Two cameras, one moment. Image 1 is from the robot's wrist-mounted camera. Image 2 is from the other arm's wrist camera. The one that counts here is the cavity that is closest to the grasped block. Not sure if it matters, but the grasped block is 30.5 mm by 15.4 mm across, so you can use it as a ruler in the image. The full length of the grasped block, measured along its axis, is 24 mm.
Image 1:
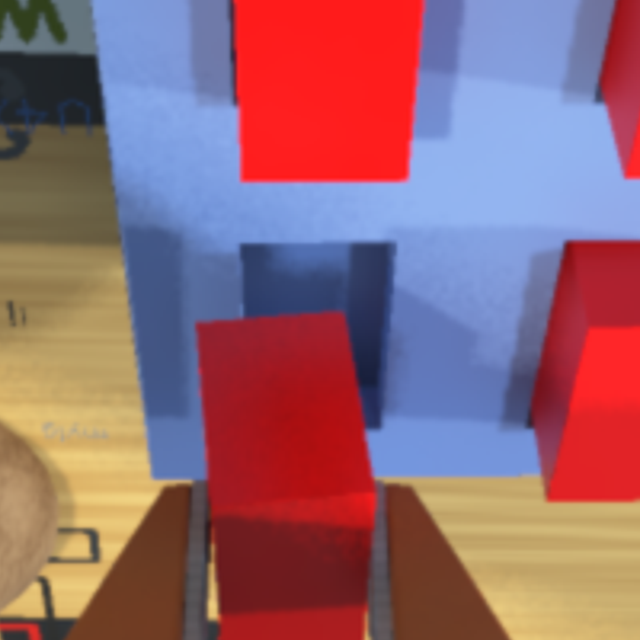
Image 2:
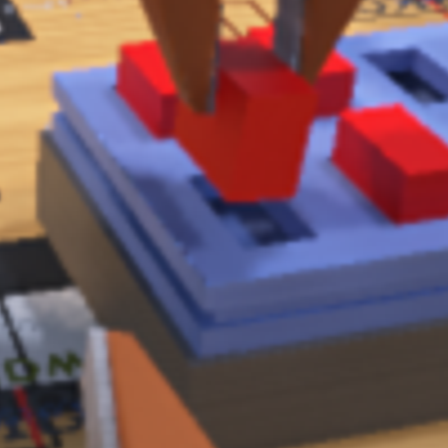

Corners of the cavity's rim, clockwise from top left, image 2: (185, 176), (254, 167), (318, 238), (243, 249)
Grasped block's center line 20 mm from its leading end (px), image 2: (248, 82)
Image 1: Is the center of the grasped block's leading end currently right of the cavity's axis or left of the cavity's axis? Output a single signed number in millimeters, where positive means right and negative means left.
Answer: -5.2
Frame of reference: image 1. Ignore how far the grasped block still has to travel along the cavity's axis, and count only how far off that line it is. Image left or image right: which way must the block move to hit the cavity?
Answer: Image right
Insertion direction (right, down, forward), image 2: [0.04, 0.83, 0.55]
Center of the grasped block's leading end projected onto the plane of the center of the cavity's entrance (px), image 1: (270, 342)
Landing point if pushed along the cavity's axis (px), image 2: (226, 208)
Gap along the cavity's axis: 10.5 mm
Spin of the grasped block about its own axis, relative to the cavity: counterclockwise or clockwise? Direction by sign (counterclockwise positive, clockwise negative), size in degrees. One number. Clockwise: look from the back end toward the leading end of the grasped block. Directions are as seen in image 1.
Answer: 0.0
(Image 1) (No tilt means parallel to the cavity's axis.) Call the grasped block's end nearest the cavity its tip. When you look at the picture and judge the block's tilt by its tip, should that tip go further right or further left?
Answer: The tip should go further right.
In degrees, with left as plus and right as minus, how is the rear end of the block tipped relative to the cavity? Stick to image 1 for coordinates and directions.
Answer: -5.1°
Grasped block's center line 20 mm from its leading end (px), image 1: (289, 559)
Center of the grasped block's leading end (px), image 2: (231, 167)
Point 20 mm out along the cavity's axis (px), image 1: (320, 481)
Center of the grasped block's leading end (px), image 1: (271, 412)
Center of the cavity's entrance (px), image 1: (315, 343)
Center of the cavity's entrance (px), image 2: (249, 206)
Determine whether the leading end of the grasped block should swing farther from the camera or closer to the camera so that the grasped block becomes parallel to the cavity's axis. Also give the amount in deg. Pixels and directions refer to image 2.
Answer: Farther, 3.2°
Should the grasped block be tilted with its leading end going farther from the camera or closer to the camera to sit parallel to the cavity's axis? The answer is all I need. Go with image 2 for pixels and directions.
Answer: Farther
